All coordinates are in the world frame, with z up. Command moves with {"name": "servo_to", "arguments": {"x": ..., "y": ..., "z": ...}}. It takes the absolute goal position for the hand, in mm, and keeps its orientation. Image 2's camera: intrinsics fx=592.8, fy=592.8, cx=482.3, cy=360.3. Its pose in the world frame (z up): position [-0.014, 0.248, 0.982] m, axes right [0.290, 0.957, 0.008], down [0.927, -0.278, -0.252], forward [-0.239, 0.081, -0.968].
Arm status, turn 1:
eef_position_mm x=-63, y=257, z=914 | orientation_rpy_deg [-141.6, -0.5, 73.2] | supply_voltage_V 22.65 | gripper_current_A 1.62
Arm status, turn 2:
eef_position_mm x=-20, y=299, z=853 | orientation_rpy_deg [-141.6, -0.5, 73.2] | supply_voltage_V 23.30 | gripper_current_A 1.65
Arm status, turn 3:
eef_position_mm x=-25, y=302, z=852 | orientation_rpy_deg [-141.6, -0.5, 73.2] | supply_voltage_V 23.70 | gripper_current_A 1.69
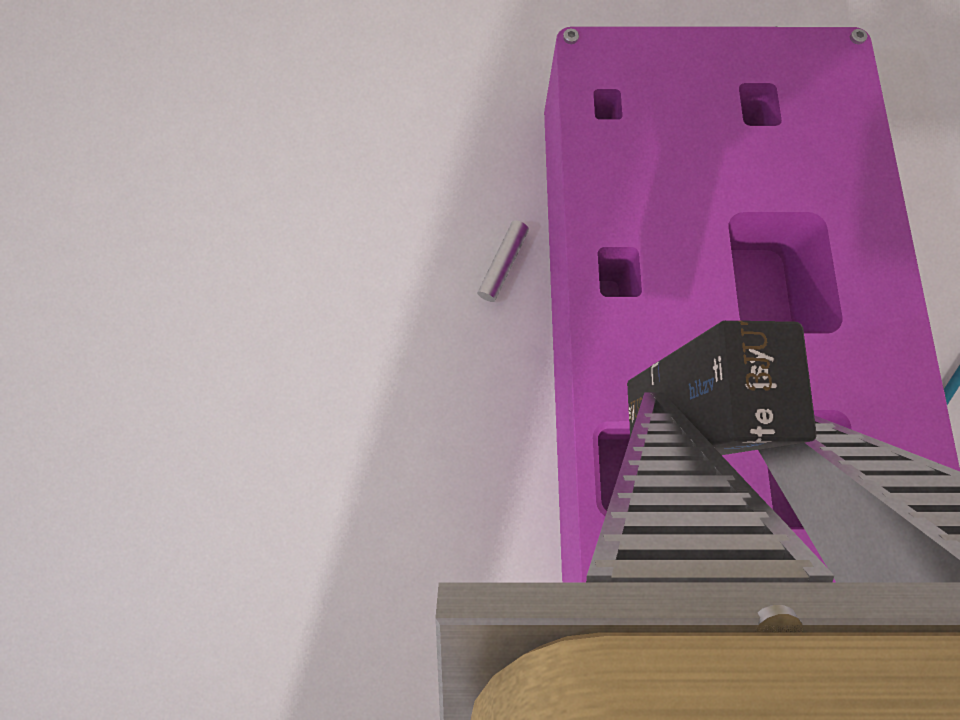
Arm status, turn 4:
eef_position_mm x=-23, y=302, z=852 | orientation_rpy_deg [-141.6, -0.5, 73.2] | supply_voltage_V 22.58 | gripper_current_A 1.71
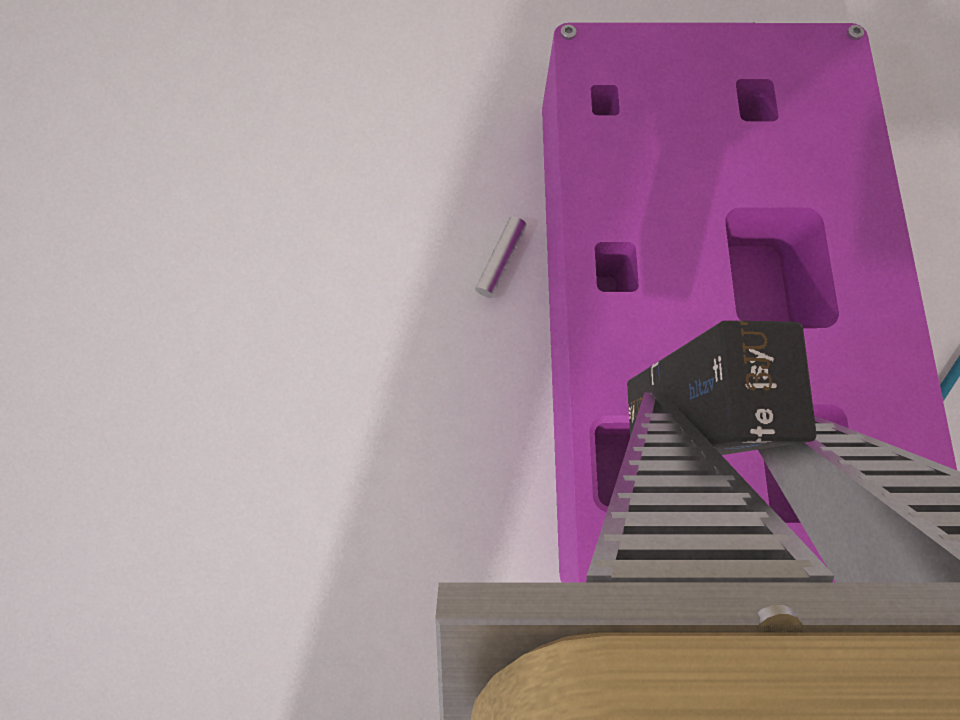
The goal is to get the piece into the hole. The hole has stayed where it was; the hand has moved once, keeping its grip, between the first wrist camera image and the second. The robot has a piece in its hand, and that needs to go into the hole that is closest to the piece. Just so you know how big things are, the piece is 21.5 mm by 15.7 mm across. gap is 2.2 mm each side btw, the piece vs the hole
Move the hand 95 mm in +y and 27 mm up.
{"name": "servo_to", "arguments": {"x": -23, "y": 397, "z": 879}}
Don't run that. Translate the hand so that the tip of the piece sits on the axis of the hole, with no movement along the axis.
{"name": "servo_to", "arguments": {"x": -15, "y": 299, "z": 852}}
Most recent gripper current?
1.71 A
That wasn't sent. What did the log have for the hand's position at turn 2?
x=-20, y=299, z=853
